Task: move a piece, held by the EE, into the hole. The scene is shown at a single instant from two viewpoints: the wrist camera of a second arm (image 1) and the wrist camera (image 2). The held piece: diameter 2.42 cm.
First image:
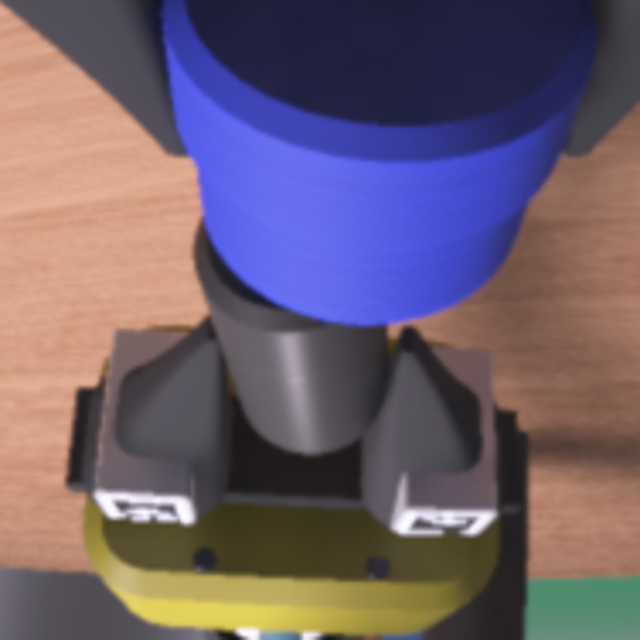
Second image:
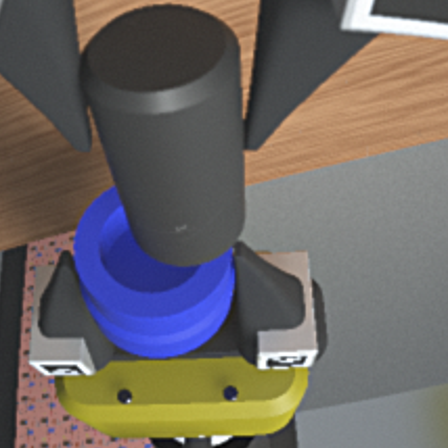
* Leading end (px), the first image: (289, 234)
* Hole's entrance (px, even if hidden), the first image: (362, 183)
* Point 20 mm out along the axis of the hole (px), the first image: (352, 280)
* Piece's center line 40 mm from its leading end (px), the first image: (310, 368)
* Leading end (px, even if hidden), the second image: (187, 220)
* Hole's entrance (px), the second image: (152, 242)
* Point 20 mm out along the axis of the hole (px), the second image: (145, 197)
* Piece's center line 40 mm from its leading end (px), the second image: (163, 82)
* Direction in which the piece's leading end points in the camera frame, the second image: [0.13, 0.47, 0.87]
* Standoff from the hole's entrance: 10.4 mm
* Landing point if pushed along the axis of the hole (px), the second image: (188, 241)
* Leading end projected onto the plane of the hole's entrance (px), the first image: (289, 180)
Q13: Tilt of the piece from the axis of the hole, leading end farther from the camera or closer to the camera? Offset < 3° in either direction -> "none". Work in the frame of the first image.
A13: Closer
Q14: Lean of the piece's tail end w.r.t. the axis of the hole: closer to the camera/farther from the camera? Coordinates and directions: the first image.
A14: Farther
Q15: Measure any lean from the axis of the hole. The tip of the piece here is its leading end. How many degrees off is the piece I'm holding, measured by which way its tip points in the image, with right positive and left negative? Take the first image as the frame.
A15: -4°
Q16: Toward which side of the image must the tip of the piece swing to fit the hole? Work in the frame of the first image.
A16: Right
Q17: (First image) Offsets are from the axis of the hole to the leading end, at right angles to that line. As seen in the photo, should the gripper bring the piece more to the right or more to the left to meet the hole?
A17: It should bring it more to the right.
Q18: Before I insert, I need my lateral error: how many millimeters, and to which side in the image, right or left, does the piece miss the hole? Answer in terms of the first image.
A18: 8.1 mm, left
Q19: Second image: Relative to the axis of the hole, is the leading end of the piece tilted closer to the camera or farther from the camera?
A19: Closer
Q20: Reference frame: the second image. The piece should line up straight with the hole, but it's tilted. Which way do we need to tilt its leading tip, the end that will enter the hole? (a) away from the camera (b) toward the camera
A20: a
